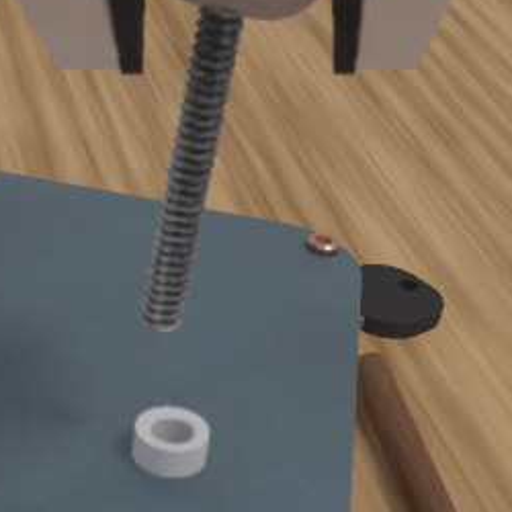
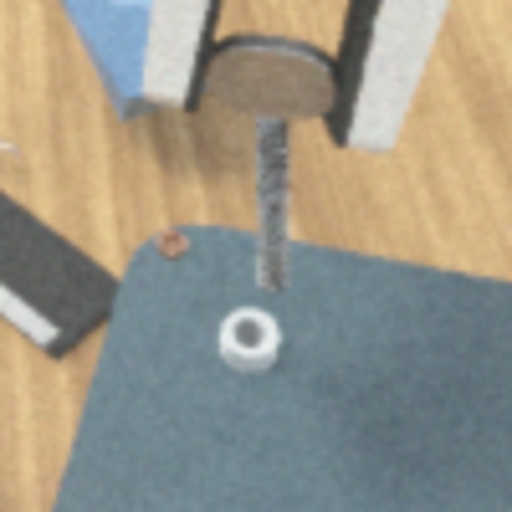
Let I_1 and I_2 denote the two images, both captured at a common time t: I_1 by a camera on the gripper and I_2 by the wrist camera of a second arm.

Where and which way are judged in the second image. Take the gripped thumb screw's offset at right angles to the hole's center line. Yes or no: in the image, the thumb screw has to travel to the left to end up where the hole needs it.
Yes
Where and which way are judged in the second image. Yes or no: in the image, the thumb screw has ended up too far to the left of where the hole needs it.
No
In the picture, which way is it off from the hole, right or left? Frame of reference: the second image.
right
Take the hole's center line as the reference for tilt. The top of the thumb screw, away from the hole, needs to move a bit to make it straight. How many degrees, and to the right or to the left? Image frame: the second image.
4° to the right
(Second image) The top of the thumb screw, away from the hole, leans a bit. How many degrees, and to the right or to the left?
4° to the left
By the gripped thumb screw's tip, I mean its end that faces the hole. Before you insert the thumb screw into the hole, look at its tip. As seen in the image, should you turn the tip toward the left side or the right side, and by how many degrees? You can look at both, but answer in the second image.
The left side, 4 degrees
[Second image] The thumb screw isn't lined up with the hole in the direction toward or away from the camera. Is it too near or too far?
Too near
